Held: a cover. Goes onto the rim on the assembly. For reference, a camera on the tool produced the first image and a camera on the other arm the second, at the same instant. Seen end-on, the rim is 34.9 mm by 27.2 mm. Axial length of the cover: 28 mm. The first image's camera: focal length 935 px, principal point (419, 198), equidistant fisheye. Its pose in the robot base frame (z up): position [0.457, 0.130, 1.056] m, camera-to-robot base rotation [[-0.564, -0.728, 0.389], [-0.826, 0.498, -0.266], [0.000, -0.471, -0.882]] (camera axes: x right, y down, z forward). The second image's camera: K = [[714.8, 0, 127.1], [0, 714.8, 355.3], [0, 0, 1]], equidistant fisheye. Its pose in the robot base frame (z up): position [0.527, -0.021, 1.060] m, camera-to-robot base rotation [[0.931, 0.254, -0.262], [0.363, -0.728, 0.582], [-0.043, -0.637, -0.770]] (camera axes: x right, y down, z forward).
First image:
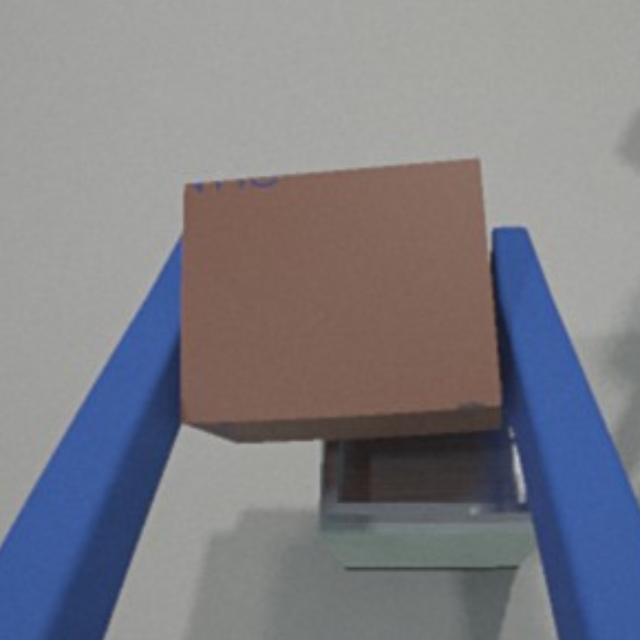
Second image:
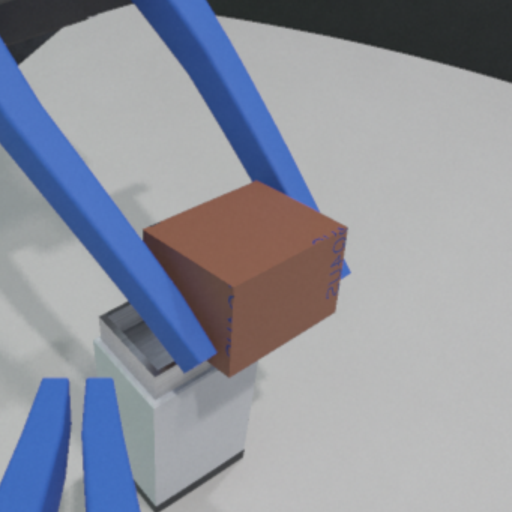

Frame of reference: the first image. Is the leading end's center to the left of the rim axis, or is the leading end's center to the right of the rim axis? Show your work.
Leading end at (362, 334), rim at (437, 428)
Gap along the axis ≈ 5.7 mm
Pushed straight on, it lands at (364, 345)
Its miss has a component of 67.8 px to the left
Scale that way ≈ 6.32 px/mm
Offset = 67.8 / 6.32 = 10.7 mm
Answer: Left

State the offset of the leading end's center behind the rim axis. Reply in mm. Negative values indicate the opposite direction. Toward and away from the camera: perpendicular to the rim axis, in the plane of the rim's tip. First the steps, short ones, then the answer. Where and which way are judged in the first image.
The first image: leading end at (362, 334), rim at (437, 428)
The second image: leading end at (242, 314), rim at (177, 317)
Let g be the gap along the axis, d the offset away from the first image's camera, and s the offset to the right in the first image
s ≈ -10.7 mm
In the first image it looks 13.8 mm out along the axis: 0.24 g + 0.96 d + 0.15 s = 13.8
In the second image it looks 1.1 mm out along the axis: 0.68 g - 0.55 d - 0.49 s = 1.1
Solving: g = 5.7 mm, d = 14.6 mm
Answer: 14.6

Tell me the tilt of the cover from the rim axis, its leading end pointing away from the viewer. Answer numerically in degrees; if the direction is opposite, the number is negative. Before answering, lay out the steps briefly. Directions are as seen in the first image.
Leading end at (362, 334)
20 mm back along its center line: (341, 303)
If it were straight, that would be at (353, 284)
The difference has a component of 17.9 px toward the viewer
At about 6.81 px/mm, that's 17.9 / 6.81 = 2.6 mm
Its upper end leans asin(2.6 / 20) = 7° that way, so its leading end points away from the viewer
Answer: 7

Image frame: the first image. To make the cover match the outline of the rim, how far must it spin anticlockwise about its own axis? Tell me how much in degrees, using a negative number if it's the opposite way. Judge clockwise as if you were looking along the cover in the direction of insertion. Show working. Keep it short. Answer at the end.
Across its leading end, its midline runs from (236, 342) to (491, 324)
Matched to the rim, that would run from (236, 335) to (492, 331)
So it's rolled about 3° anticlockwise
Answer: -3

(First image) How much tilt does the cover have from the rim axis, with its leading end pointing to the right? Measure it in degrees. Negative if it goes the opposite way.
5

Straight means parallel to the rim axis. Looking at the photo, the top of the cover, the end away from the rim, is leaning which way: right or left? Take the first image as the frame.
left

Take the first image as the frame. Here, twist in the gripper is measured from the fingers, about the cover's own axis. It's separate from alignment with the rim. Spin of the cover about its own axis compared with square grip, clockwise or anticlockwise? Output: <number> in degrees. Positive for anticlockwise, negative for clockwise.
3
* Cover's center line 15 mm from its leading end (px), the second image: (244, 268)
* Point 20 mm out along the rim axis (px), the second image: (177, 265)
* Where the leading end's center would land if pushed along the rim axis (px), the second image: (240, 328)

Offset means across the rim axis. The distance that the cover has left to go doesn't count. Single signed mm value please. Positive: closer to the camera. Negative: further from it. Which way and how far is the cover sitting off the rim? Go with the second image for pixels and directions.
2.6

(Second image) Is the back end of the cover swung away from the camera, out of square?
Yes

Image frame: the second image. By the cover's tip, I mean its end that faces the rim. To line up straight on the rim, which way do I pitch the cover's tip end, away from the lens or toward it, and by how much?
Away from the lens, 9°
